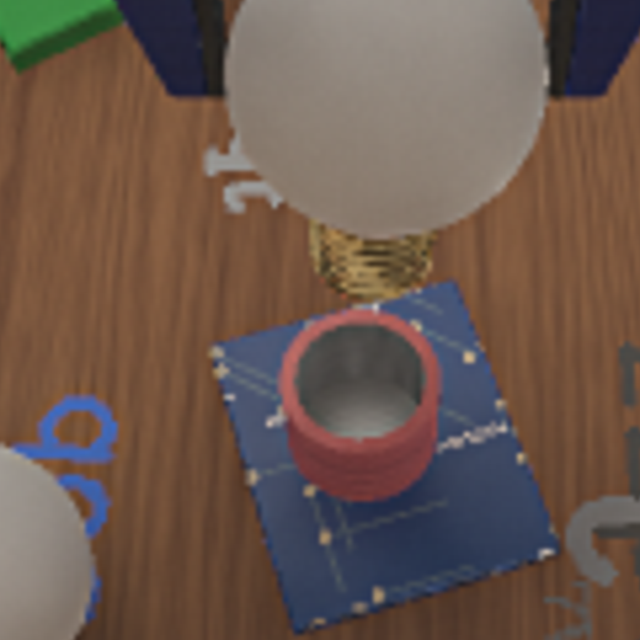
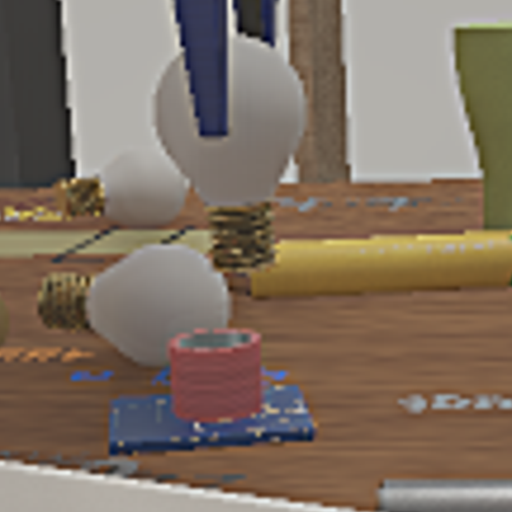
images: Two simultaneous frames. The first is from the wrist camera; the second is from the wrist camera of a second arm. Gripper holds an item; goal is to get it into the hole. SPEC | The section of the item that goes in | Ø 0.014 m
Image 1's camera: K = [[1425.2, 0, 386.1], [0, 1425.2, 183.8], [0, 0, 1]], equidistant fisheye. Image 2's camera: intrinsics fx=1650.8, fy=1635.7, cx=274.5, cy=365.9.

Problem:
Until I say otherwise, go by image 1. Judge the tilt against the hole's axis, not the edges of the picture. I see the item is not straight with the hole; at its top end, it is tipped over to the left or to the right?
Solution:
It is tipped to the right.

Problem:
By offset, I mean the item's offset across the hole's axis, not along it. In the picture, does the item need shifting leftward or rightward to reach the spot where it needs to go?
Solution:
It needs shifting leftward.

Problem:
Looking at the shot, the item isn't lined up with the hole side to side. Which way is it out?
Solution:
Right

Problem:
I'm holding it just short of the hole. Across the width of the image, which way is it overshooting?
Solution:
To the right.

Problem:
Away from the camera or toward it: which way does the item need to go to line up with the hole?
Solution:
toward
